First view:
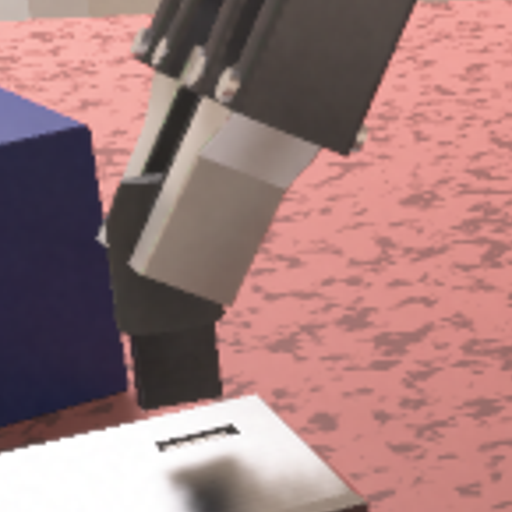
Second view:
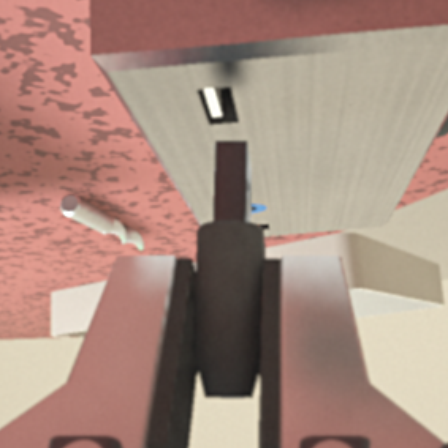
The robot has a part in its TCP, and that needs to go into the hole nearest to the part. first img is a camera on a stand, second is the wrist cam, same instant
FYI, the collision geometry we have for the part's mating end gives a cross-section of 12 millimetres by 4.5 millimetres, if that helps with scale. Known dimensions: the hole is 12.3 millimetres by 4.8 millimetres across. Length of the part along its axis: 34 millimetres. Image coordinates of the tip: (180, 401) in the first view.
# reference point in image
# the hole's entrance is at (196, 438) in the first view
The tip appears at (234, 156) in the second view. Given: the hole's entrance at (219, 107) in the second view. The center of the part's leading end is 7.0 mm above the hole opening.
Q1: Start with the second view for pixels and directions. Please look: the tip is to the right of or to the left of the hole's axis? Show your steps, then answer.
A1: Tip at (234, 156), hole at (219, 107)
Gap along the axis ≈ 7.0 mm
Pushed straight in, it lands at (231, 112)
Its miss has a component of 11.7 px to the right
Scale that way ≈ 6.84 px/mm
Offset = 11.7 / 6.84 = 1.7 mm
Final answer: Right
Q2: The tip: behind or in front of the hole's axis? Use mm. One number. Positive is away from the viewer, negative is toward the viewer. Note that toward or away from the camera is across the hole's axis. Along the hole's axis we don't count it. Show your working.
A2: The second view: tip at (234, 156), hole at (219, 107)
The first view: tip at (180, 401), hole at (196, 438)
Let g be the gap along the axis, d the offset away from the second view's camera, and s the offset to the right in the second view
s ≈ 1.7 mm
In the second view it looks 7.1 mm out along the axis: 0.91 g + 0.42 d = 7.1
In the first view it looks -1.6 mm across the axis (right is positive): -0.99 d + 0.14 s = -1.6
Solving: g = 6.9 mm, d = 1.9 mm
Final answer: 1.9
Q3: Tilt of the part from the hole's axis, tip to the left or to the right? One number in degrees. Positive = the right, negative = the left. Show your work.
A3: Tip at (234, 156)
30 mm back along its center line: (230, 364)
If it were straight, that would be at (248, 364)
The difference has a component of 18.6 px to the left
At about 7.44 px/mm, that's 18.6 / 7.44 = 2.5 mm
Its rear end leans asin(2.5 / 30) = 5° that way, so its tip points to the right
Final answer: 5
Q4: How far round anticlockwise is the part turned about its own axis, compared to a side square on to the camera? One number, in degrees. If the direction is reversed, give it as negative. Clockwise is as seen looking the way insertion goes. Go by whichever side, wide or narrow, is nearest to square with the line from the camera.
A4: 5
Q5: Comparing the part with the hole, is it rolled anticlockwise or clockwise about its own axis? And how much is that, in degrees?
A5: 1 degree clockwise
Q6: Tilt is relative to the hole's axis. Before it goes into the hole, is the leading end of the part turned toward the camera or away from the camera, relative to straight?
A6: away
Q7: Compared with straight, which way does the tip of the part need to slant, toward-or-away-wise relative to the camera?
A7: Toward the camera
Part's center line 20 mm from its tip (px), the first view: (165, 272)
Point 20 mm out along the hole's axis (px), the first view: (178, 314)
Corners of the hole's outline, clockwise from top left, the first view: (152, 442), (232, 423), (240, 433), (160, 452)
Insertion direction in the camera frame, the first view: [0.06, 0.96, 0.28]
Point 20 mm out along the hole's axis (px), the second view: (228, 240)
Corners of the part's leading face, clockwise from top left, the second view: (214, 139), (247, 139), (252, 171), (223, 171)
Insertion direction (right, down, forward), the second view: [-0.08, -0.98, 0.20]
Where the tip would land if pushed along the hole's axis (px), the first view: (186, 444)
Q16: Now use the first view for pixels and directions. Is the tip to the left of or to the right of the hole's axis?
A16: Left
